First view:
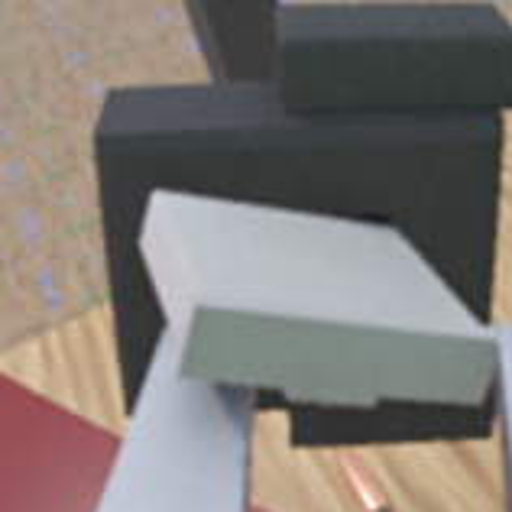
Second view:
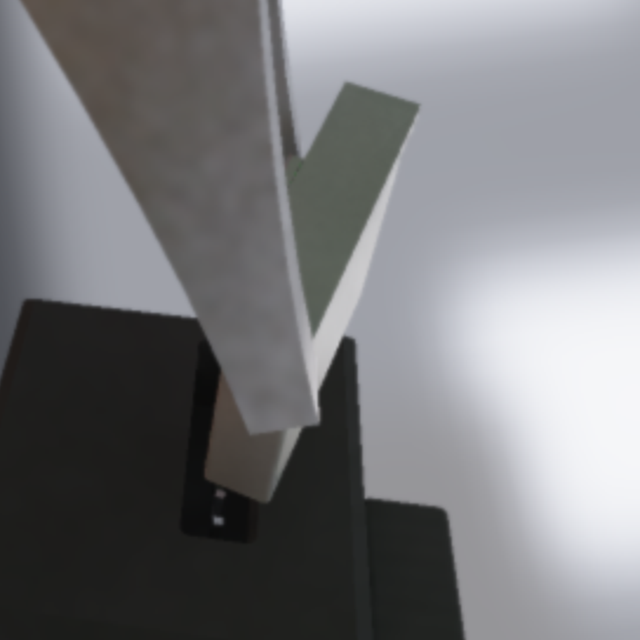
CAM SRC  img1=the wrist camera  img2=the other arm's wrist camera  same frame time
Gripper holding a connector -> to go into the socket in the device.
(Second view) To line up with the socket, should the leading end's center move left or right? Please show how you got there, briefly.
Leading end at [286, 380], socket at [225, 431]
Gap along the axis ≈ 6.6 mm
Pushed straight in, it lands at [275, 437]
Its miss has a component of 50.7 px right
Scale that way ≈ 11.6 px/mm
Offset = 50.7 / 11.6 = 4.4 mm
So: Left

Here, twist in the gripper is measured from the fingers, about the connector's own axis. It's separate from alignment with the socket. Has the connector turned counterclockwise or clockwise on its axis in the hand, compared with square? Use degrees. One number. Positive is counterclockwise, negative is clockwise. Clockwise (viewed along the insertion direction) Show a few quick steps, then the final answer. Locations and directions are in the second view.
Across its leading end, its midline runs from [255, 368] to [317, 392]
Square in the fingers, that would run from [253, 376] to [319, 384]
So it's rolled about 18° clockwise
So: -18

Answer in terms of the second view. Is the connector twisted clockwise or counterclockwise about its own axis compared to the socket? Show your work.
Across its leading end, its midline runs from [255, 368] to [317, 392]
Matched to the socket, that would run from [253, 376] to [319, 384]
So it's rolled about 18° clockwise
So: Clockwise

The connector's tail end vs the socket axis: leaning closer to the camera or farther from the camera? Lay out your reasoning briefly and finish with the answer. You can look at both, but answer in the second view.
Leading end at [286, 380]
20 mm back along its center line: [325, 218]
If it were straight, that would be at [324, 179]
The difference has a component of 32.6 px closer to the camera
At about 7.36 px/mm, that's 32.6 / 7.36 = 4.4 mm
Its tail end leans asin(4.4 / 20) = 13° that way, so its leading end points farther from the camera
So: Closer
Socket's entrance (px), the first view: [272, 247]
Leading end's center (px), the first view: [272, 237]
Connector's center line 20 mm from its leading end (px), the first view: [342, 347]
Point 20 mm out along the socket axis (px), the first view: [282, 356]
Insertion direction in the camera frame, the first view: [-0.10, -0.45, 0.89]
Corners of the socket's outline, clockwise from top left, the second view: [199, 338], [264, 346], [257, 545], [178, 534]
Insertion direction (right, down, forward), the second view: [-0.03, 0.79, 0.61]
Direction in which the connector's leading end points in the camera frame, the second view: [0.00, 0.64, 0.77]
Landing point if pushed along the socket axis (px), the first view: [269, 207]
